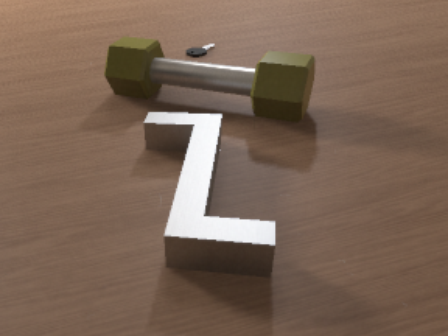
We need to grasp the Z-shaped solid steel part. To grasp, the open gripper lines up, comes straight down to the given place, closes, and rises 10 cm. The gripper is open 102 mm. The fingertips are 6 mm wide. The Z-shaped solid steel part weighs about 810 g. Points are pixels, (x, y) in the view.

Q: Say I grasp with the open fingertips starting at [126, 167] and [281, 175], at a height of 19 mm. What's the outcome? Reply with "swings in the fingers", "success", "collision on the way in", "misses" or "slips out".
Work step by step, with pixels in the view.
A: Way in: clear.
The fingers overlap it by 5 mm from their tips.
Width at the pads: 18 mm
Once gripped, the pads press on it head-on.
Weight: about 810 g
Center of mass: [198, 179], 2 mm horizontally from the middle of where it's gripped
The pads can hold that.
Answer: success
